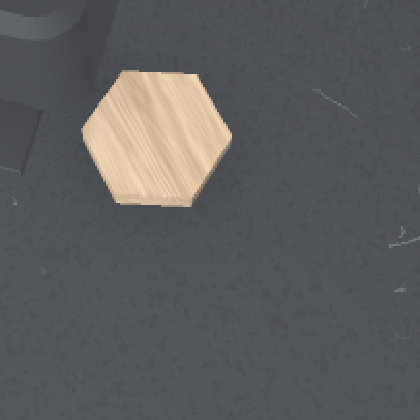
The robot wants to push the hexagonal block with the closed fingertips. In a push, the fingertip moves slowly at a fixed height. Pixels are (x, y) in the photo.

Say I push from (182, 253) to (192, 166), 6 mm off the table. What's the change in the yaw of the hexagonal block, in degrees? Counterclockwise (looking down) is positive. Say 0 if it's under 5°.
25

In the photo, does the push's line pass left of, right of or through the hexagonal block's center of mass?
Right of it

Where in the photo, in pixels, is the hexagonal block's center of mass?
(156, 138)

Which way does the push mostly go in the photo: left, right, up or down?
up
